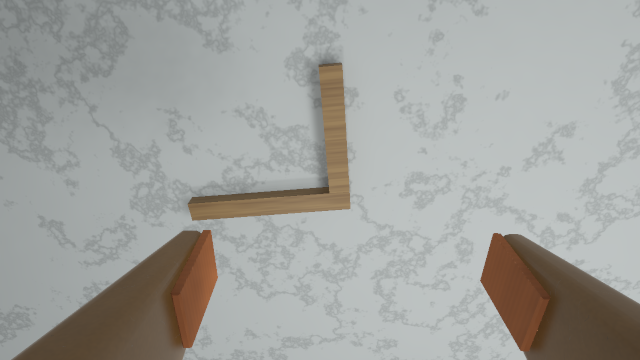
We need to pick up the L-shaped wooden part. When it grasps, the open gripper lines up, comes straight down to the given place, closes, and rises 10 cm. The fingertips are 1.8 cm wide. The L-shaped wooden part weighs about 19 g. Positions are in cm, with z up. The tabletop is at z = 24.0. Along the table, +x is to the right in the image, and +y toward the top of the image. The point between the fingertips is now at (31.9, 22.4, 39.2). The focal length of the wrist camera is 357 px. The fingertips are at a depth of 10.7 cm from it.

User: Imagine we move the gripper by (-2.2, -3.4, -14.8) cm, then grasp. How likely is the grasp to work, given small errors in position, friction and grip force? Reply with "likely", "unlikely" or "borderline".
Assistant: likely
